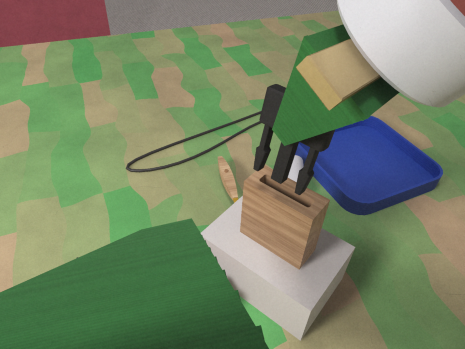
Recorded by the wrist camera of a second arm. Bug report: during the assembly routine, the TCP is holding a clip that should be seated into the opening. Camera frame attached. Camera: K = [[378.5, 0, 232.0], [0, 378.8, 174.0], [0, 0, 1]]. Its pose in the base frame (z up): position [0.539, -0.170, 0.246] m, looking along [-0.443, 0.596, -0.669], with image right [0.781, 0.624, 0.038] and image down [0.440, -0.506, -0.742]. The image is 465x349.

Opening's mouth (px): [286, 190]
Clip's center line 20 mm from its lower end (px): [288, 149]
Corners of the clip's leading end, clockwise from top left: [252, 168], [259, 164], [305, 190], [299, 195]
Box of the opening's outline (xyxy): [258, 173, 315, 208]
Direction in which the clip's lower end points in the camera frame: [-0.18, 0.81, 0.56]
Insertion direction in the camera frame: [-0.04, 0.74, 0.67]
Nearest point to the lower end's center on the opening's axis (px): [290, 169]

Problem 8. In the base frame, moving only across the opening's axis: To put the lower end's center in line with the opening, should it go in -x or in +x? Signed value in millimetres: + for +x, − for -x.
0.3

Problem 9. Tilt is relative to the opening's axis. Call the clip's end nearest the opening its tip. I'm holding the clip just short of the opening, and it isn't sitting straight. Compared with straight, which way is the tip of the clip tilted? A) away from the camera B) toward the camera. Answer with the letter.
B

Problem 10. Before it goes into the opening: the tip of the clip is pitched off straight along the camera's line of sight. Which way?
Toward the lens

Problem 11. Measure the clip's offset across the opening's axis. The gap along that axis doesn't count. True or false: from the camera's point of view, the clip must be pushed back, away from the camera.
True

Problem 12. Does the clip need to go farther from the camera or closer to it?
Farther from the camera, by 10.2 mm.

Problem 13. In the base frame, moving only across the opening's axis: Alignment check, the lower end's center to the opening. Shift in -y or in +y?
+y

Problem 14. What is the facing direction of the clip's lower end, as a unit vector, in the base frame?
[-0.03, -0.19, -0.98]

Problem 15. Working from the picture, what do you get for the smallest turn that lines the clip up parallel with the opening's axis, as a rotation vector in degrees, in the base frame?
[11, -2, 0]

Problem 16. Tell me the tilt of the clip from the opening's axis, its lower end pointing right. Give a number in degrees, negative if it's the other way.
-6

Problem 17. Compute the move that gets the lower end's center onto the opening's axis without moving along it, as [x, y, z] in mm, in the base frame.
[0.3, 11.5, 0.0]
